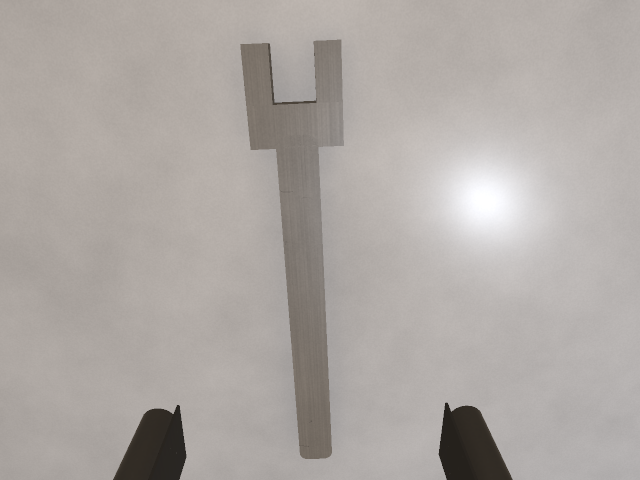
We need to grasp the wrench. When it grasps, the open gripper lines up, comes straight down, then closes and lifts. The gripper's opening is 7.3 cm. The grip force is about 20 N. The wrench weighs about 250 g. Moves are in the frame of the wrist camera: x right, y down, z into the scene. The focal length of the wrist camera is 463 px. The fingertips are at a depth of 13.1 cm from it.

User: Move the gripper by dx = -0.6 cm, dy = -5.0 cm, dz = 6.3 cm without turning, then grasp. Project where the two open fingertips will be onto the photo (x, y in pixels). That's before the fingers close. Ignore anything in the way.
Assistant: (212, 248) and (387, 247)

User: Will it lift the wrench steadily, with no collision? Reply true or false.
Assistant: true
